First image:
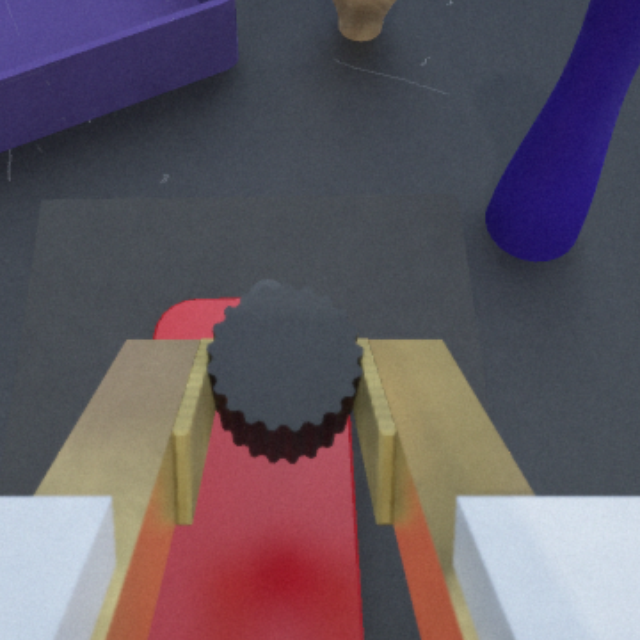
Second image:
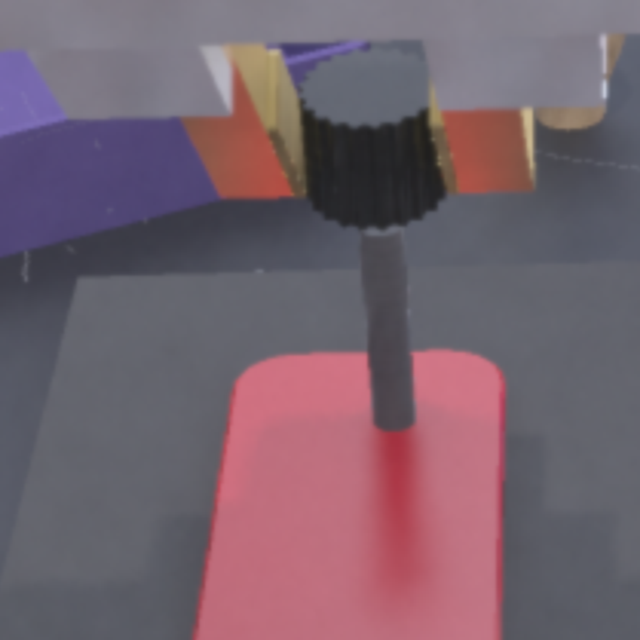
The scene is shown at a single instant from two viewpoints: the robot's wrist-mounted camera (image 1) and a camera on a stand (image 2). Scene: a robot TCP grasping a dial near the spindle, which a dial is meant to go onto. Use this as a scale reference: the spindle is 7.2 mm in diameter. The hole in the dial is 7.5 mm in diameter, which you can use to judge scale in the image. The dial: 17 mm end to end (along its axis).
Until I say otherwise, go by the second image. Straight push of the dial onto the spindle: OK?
Not yet. Tilt the dial's tail end 5° away from the camera, pivoting on its bottom. Shift the dial 30 mm away from the camera. Then guide it straight on.
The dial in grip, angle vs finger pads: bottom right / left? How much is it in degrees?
0°
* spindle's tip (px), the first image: (267, 295)
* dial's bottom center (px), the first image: (284, 396)
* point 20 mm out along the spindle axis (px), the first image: (265, 236)
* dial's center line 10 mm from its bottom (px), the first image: (284, 373)
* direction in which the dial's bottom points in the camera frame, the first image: [-0.01, 0.41, 0.91]
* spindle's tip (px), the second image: (380, 224)
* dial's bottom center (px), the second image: (377, 189)
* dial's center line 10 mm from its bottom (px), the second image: (373, 131)
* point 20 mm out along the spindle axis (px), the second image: (372, 110)
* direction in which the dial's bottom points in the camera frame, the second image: [0.08, 0.82, 0.56]
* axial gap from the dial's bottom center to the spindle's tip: 23 mm
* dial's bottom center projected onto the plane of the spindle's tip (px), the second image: (388, 328)
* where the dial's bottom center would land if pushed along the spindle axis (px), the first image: (284, 449)
